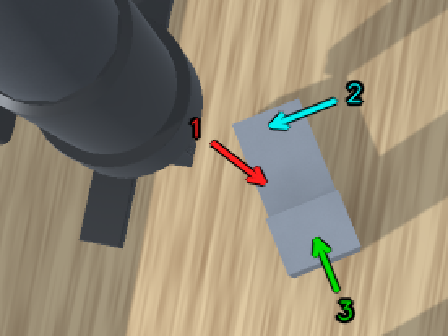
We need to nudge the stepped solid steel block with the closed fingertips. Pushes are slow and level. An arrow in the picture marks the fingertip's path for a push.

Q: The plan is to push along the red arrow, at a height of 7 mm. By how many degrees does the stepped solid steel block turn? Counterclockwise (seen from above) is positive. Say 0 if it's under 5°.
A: -15
